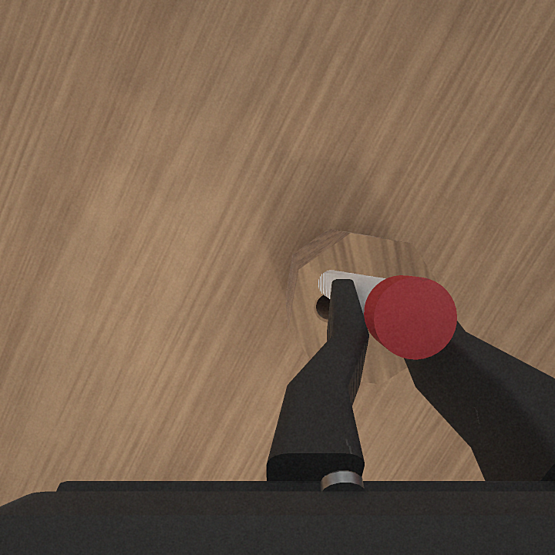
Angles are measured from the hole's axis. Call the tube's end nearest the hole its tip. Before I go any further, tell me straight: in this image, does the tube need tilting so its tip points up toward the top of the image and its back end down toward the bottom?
Yes
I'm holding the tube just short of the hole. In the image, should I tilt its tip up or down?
Up
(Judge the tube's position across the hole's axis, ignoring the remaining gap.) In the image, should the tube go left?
No
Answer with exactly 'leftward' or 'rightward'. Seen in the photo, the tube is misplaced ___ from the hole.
leftward
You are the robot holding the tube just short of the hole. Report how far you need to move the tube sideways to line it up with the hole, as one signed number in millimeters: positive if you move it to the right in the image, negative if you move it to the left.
+1 mm
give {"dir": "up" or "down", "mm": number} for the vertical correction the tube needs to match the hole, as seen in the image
{"dir": "down", "mm": 14}
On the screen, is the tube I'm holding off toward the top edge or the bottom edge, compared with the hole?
top
